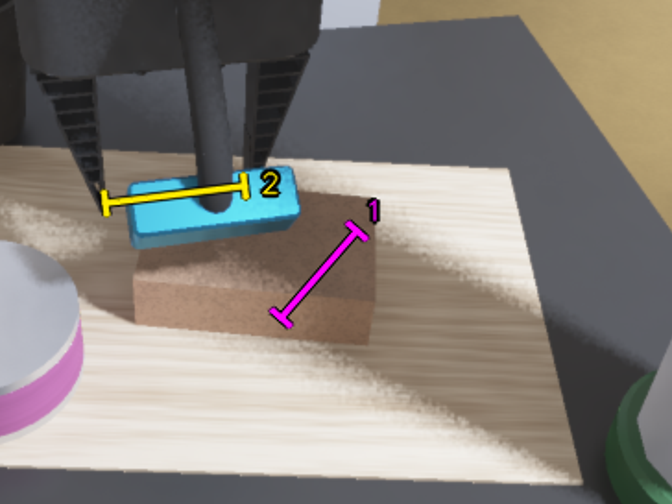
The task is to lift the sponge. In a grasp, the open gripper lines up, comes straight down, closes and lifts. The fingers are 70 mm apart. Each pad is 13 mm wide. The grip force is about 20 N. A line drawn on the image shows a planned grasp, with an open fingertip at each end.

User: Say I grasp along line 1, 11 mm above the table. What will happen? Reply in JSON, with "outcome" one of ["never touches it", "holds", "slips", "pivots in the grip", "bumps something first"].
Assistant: {"outcome": "bumps something first"}
